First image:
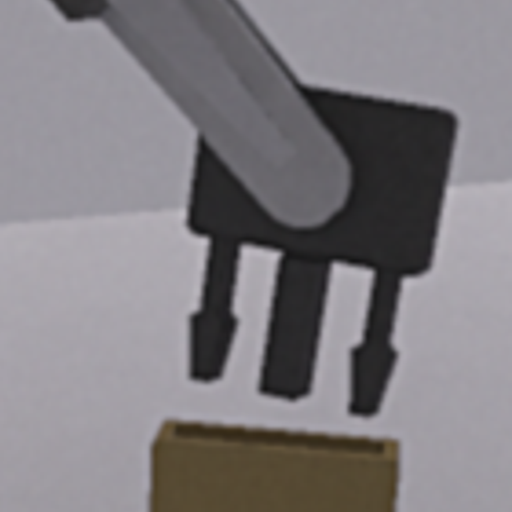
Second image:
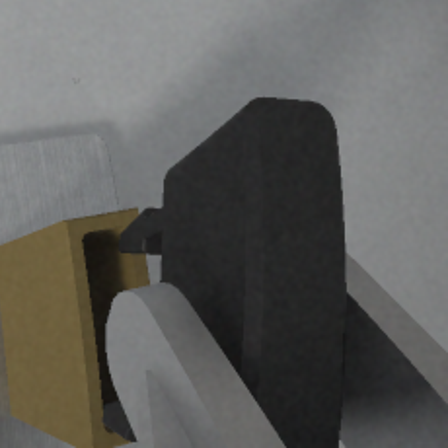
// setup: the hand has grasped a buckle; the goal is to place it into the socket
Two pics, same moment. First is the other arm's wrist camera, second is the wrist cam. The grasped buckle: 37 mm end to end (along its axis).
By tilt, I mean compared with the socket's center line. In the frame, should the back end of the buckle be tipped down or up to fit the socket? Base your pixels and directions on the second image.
down
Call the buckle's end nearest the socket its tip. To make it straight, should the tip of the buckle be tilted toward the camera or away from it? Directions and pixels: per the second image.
The tip should be tilted 6° toward the camera.
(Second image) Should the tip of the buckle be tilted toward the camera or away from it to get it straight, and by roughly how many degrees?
Toward the camera, 6°
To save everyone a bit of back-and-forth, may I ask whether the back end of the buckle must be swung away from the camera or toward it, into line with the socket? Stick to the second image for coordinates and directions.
Away
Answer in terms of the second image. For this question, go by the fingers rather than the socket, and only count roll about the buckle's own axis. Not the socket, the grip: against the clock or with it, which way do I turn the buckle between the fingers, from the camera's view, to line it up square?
against
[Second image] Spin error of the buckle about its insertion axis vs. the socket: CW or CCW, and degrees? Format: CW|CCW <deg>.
CW 15
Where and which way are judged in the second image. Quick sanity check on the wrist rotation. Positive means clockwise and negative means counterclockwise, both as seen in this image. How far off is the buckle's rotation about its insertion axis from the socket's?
15°
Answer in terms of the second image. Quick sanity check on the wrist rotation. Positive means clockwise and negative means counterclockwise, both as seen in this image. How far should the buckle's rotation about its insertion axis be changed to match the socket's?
-15°
